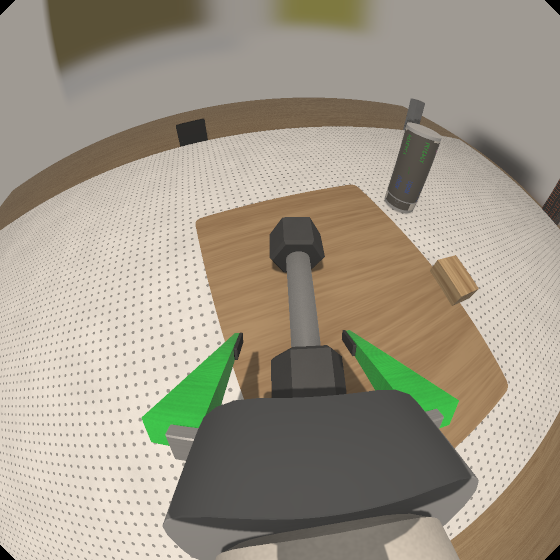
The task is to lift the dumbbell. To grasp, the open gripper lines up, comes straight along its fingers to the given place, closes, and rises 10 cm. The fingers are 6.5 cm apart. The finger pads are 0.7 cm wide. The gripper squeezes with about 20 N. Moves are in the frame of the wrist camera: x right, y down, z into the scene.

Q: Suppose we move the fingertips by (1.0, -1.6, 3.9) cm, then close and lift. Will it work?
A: No

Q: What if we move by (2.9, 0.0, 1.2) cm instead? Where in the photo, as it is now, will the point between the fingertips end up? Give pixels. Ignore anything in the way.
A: (333, 332)

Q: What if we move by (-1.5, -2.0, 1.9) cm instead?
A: (271, 304)
